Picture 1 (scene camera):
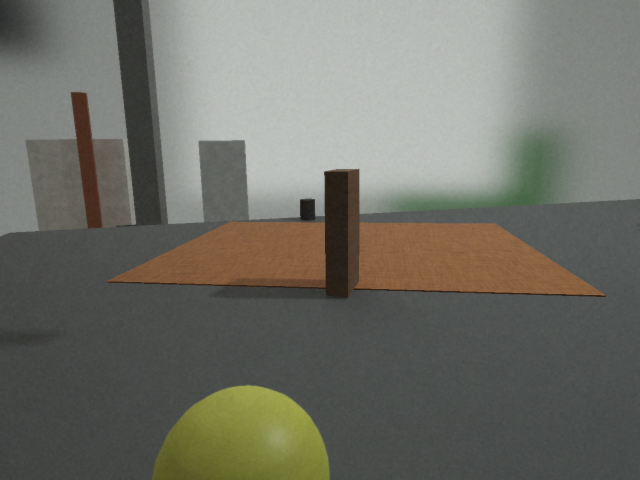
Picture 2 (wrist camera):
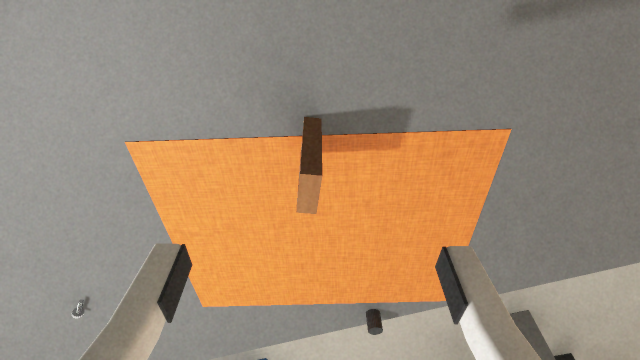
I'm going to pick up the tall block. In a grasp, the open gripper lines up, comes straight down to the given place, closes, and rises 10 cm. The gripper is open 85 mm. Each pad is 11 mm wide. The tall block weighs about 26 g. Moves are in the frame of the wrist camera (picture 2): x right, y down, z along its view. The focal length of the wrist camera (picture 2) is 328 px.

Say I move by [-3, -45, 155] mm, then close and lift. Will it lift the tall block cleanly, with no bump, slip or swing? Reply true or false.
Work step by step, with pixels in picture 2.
Open fingertips: [261, 155] and [365, 156]
Their height above the table: 33 mm
Way in: clear.
The fingers overlap it by 48 mm from their tips.
Width at the pads: 15 mm
Once gripped, the pads press on it head-on.
Weight: about 26 g
Center of mass: [309, 161], 0 mm horizontally from the middle of where it's gripped
The pads can hold that.
Answer: true

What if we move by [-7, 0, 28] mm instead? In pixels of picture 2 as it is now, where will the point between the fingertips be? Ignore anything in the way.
[298, 240]

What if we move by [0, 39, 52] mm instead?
[317, 310]

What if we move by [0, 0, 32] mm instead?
[315, 238]

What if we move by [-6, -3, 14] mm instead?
[299, 238]

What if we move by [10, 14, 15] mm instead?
[342, 283]

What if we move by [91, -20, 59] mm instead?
[490, 190]

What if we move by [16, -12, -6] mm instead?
[364, 223]
